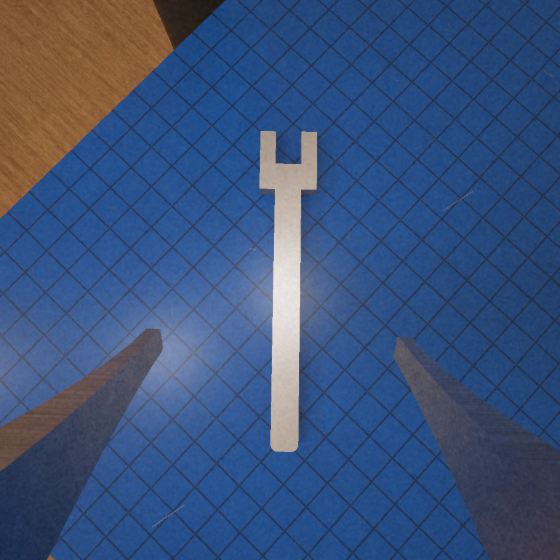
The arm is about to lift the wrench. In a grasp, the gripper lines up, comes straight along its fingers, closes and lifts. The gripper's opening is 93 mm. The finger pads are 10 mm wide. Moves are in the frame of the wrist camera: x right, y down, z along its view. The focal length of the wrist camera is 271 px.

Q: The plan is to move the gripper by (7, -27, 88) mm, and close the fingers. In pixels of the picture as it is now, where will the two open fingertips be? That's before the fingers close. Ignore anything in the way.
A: (225, 275) and (353, 279)

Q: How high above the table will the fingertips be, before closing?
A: 5 mm

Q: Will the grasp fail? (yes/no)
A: no
